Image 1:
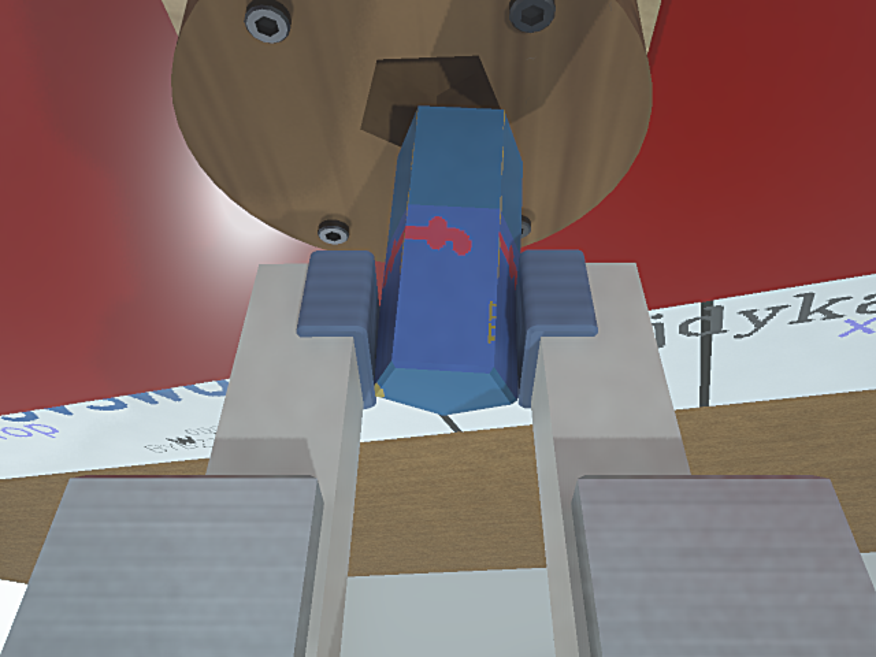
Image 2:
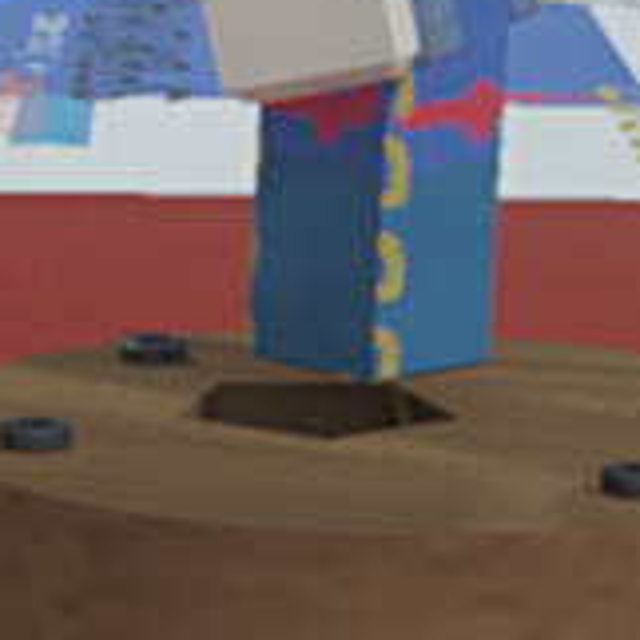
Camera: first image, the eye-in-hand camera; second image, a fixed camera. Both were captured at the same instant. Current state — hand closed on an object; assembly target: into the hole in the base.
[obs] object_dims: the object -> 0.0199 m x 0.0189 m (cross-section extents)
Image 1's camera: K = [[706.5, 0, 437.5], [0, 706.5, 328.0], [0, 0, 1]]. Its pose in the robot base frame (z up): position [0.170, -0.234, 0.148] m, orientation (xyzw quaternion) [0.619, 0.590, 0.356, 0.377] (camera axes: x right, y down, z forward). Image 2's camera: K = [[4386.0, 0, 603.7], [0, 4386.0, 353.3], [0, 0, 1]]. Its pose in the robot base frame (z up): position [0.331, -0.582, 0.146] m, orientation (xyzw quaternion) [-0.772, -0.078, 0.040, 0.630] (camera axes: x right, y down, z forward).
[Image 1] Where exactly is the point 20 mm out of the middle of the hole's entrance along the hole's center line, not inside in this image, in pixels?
(430, 214)

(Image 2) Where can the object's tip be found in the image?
(366, 351)

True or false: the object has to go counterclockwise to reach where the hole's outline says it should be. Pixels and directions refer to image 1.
True.

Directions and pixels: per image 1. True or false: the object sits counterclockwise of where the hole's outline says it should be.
False.

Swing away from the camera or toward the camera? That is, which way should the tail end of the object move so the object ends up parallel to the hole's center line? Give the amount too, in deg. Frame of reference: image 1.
3° toward

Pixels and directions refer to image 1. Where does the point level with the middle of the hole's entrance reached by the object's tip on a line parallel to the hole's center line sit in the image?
(460, 123)

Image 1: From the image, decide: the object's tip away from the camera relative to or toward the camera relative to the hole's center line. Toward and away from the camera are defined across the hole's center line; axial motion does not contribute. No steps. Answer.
away

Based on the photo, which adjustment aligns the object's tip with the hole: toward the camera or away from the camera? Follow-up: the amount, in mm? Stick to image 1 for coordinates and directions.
3 mm toward

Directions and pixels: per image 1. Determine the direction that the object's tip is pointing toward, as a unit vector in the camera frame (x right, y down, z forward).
[0.07, -0.90, 0.42]

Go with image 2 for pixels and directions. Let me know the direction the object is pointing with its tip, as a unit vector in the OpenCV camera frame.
[-0.07, 0.96, 0.28]

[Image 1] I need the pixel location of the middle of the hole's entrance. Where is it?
(431, 109)

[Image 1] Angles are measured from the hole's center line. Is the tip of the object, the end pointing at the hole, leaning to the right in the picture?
Yes

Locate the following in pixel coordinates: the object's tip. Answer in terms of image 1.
(460, 143)

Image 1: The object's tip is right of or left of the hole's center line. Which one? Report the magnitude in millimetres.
4 mm right

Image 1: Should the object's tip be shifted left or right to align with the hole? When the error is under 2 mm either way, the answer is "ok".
left

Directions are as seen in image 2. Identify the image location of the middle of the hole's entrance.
(315, 407)

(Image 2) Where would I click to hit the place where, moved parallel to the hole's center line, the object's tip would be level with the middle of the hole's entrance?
(364, 399)

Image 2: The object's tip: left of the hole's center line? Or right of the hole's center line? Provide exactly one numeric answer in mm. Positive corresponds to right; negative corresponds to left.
4

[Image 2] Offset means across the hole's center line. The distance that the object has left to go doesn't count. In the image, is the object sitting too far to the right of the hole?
Yes
